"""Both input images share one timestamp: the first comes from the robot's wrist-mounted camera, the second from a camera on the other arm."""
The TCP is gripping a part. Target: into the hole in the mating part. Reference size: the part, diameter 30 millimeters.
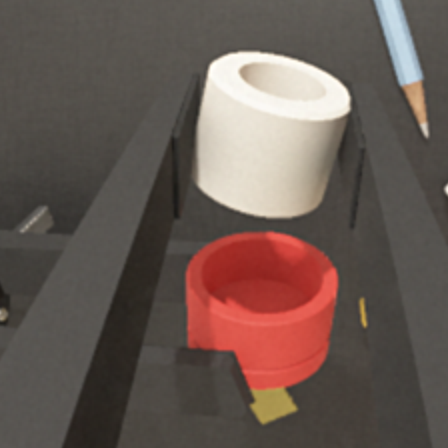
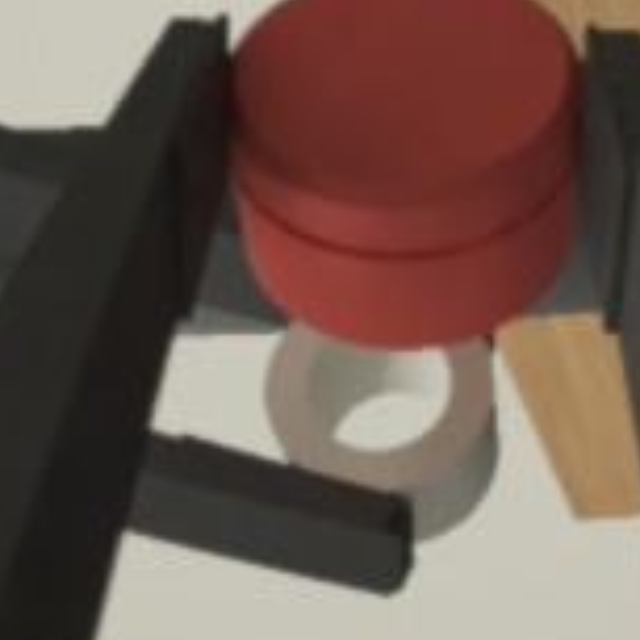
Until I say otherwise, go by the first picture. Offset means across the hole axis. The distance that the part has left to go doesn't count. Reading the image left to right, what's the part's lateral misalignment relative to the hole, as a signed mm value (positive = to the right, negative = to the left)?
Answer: -2.5 mm
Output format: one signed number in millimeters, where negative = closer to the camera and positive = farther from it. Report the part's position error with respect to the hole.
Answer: -4.4
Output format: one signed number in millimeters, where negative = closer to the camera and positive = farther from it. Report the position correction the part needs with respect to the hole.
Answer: 4.4
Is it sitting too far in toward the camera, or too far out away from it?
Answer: Too far in toward the camera
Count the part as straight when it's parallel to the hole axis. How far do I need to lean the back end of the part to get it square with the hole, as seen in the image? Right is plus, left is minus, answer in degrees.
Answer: -11°
